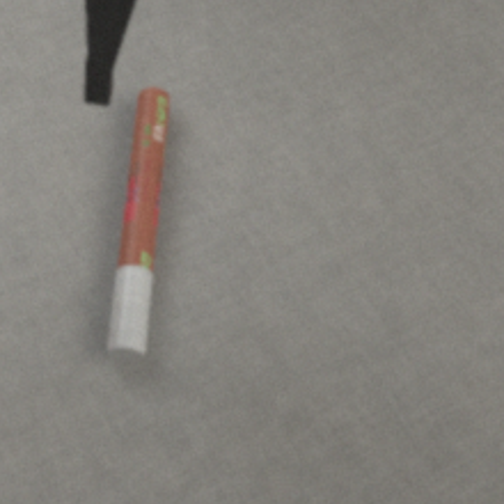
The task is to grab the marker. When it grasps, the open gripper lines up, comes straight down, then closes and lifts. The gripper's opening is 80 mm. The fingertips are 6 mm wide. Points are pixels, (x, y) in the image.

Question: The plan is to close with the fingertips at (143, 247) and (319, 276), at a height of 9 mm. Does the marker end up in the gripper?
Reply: No.
